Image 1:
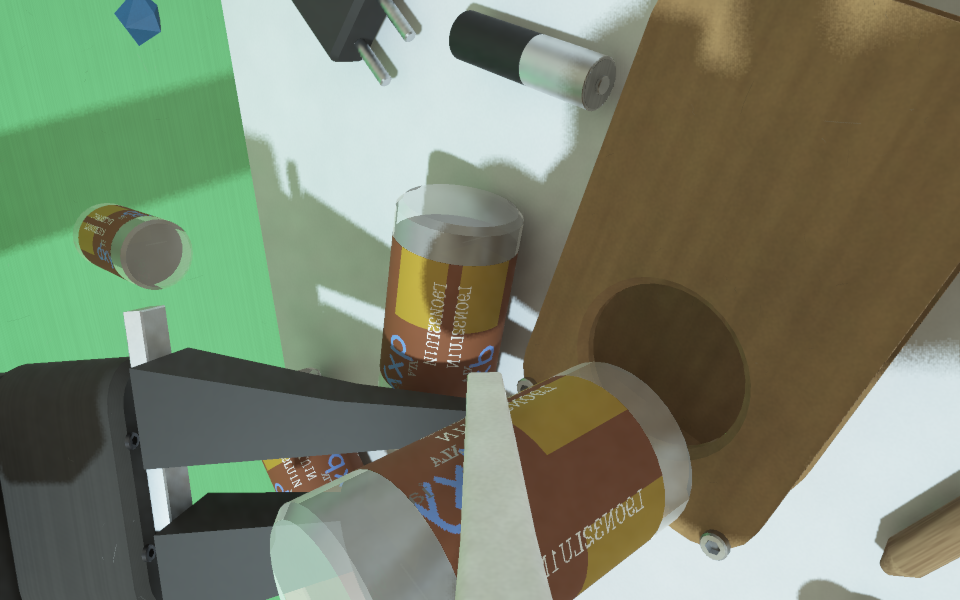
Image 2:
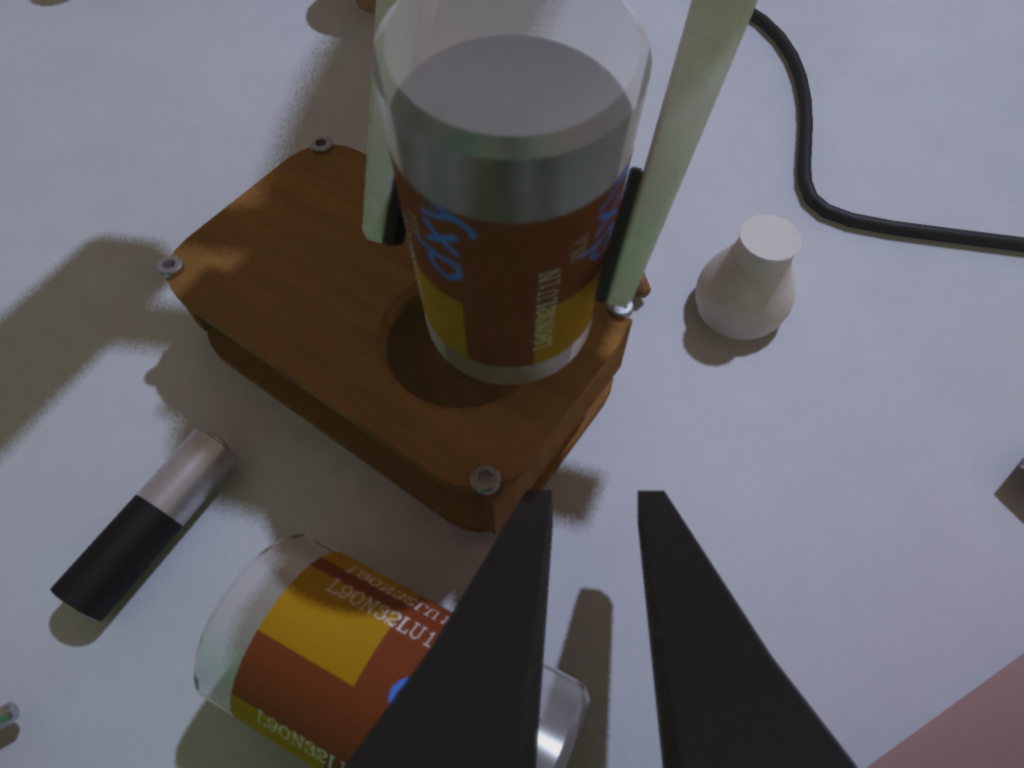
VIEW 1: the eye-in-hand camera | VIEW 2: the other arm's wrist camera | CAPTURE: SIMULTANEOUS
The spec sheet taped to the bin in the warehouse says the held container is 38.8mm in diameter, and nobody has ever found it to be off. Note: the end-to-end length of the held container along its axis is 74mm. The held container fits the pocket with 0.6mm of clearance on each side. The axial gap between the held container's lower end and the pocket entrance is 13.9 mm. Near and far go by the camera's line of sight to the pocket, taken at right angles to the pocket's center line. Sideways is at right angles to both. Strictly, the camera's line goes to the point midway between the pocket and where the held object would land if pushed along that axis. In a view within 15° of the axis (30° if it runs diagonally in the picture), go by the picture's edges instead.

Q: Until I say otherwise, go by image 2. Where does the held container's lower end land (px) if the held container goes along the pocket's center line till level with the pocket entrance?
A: x=509, y=345

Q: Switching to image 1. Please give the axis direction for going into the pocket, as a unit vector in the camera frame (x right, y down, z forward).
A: [0.68, -0.25, 0.69]

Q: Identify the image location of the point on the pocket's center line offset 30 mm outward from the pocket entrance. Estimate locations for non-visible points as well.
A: x=579, y=417

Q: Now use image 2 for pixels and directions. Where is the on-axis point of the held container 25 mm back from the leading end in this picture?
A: x=509, y=251

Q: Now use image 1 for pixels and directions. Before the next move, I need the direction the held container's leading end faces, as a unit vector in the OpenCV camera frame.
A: [0.75, -0.26, 0.60]

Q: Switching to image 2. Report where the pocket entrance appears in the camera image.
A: x=461, y=336

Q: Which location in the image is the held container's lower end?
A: x=508, y=313

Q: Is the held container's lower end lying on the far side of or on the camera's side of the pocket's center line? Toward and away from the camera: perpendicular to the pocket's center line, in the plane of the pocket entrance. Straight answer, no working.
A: camera's side

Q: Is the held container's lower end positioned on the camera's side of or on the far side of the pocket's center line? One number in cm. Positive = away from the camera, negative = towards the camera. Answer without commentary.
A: -0.40

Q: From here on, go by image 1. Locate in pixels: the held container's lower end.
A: x=620, y=442

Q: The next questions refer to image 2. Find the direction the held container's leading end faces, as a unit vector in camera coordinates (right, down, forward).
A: [-0.01, 0.41, 0.91]

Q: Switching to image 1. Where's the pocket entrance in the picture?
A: x=655, y=370

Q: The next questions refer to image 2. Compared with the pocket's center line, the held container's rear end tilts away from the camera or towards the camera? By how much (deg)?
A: 6.4° towards

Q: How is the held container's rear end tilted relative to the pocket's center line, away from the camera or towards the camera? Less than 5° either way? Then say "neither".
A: towards

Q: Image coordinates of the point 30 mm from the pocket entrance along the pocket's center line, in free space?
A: x=452, y=258

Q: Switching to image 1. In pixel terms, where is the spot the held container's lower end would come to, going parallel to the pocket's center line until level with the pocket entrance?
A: x=652, y=419

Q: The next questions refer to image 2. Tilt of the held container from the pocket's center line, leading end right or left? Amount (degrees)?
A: 0.3° left

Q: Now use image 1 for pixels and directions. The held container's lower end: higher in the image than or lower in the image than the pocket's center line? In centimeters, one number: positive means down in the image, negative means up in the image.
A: +0.88

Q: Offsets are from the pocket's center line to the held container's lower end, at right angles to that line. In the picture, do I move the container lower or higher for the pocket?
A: Move it higher in the picture.
